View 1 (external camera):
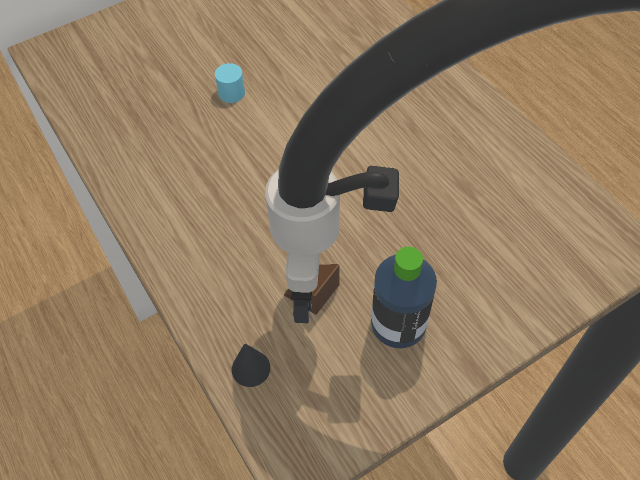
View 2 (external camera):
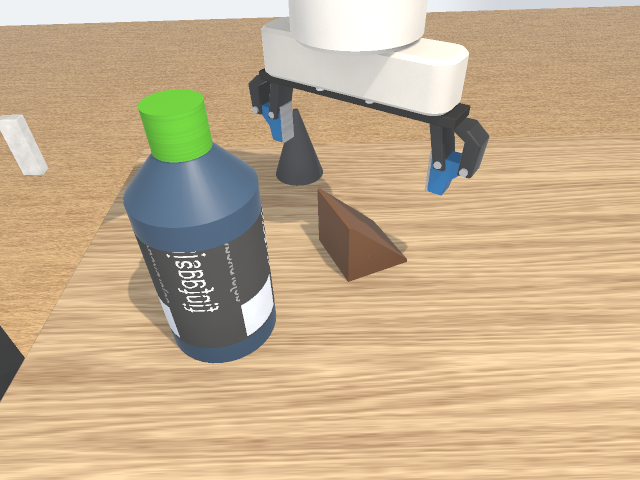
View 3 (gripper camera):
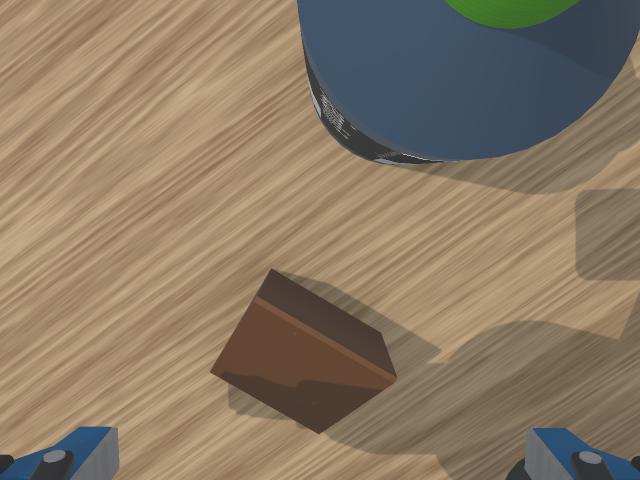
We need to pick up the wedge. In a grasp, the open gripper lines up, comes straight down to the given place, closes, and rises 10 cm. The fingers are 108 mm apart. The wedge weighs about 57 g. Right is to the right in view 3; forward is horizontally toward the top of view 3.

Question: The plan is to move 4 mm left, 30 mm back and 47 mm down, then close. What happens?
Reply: The fingers miss it, and close on air.

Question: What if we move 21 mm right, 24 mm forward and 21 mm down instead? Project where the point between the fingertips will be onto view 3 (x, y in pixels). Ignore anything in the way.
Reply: (392, 336)

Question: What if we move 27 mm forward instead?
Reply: (321, 350)

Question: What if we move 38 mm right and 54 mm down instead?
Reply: (425, 372)

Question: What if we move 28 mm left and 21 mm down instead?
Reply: (229, 412)

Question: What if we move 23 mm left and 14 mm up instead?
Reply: (224, 477)

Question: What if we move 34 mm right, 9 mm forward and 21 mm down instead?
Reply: (433, 384)
